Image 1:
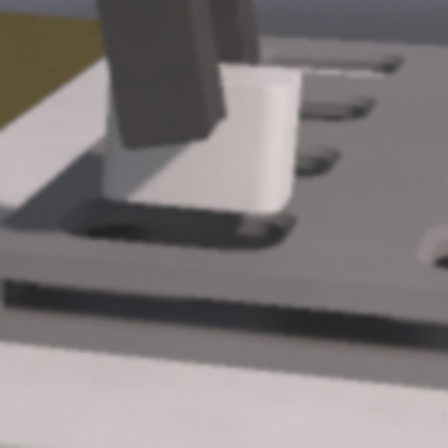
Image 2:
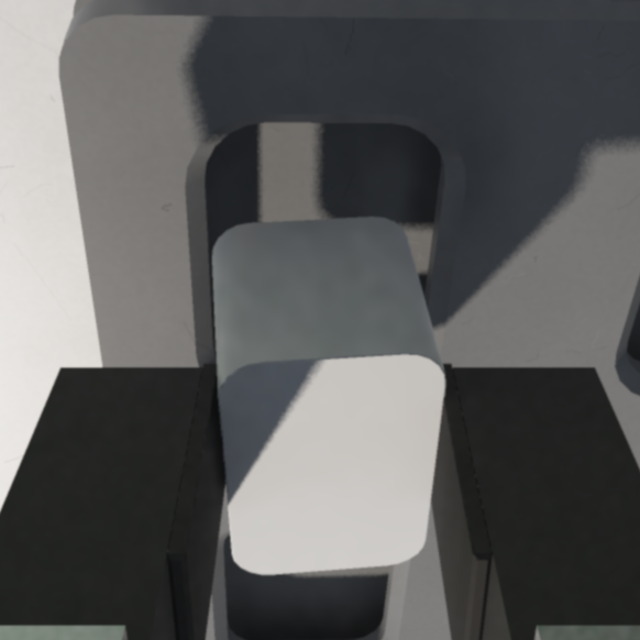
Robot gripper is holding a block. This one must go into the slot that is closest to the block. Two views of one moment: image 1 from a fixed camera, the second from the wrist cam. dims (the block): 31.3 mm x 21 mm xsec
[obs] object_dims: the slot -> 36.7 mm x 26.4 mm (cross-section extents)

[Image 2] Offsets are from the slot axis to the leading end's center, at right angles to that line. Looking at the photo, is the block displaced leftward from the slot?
Yes
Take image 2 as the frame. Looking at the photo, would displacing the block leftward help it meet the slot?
No
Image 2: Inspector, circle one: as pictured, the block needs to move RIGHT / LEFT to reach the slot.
Right
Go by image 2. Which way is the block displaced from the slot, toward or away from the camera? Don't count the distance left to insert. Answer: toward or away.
away
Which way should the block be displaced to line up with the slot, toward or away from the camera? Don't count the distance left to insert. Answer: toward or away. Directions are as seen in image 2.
toward
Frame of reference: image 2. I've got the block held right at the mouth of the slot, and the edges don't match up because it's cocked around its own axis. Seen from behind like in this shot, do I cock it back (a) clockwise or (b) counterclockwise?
a
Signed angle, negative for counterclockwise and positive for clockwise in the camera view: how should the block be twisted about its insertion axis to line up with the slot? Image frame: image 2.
2°
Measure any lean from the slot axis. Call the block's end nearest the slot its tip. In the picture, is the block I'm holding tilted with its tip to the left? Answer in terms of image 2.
Yes
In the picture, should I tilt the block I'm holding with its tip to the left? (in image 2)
No
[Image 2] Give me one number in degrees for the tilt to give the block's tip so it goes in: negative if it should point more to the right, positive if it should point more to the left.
-3°
